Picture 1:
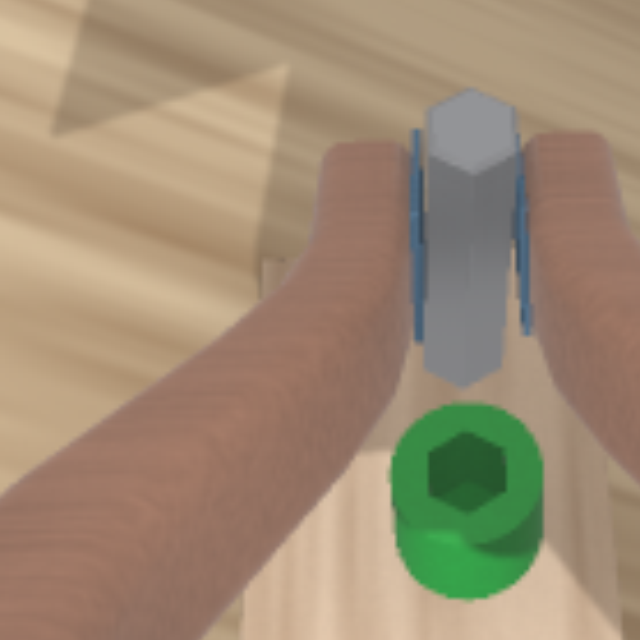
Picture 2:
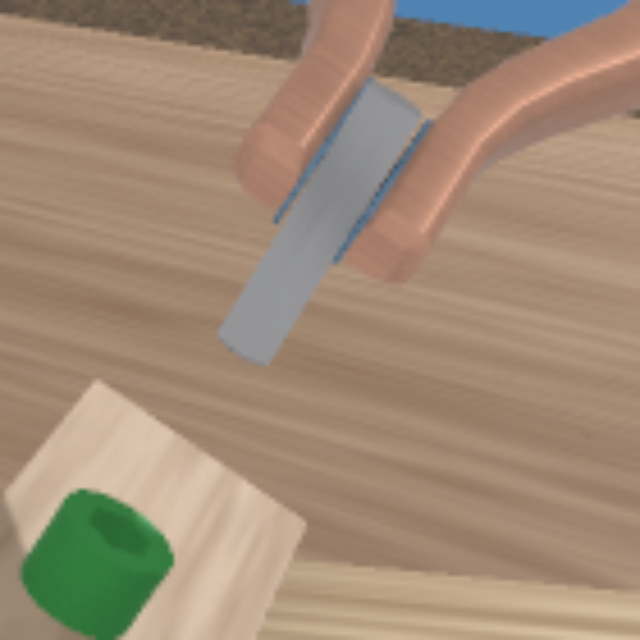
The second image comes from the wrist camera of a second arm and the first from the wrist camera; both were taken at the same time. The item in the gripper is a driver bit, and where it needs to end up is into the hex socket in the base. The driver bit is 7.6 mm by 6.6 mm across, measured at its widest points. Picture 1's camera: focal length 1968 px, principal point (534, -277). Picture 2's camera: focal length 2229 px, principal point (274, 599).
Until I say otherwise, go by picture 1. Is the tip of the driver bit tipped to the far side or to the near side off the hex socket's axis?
Far side
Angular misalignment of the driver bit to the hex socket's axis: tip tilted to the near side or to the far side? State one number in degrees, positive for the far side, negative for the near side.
4
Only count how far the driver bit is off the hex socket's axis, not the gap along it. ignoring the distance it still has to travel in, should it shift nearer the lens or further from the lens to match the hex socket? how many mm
further from the lens, 3.4 mm
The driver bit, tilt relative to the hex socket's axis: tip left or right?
Left
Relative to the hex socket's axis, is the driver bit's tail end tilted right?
Yes
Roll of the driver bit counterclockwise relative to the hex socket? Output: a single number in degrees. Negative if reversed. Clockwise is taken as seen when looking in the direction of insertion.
0
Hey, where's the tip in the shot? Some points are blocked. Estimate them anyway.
(461, 350)
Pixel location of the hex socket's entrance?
(466, 471)
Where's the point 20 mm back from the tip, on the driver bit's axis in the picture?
(468, 217)
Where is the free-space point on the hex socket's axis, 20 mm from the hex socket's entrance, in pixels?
(461, 349)
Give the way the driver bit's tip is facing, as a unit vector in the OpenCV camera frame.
[-0.05, 0.72, 0.69]
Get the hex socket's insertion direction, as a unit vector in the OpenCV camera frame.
[0.00, 0.77, 0.64]
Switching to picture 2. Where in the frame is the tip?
(242, 349)
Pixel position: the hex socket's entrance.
(119, 531)
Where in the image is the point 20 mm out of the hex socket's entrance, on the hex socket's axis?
(212, 395)
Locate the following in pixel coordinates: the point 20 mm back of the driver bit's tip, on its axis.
(337, 194)
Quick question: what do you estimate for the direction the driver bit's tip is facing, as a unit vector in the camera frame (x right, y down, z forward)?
[-0.51, 0.78, 0.36]
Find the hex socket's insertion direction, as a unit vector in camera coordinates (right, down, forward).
[-0.54, 0.73, 0.42]
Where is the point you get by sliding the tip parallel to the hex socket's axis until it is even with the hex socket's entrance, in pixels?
(126, 520)
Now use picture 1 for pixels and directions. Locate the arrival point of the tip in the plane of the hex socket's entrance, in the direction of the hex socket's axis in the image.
(468, 506)
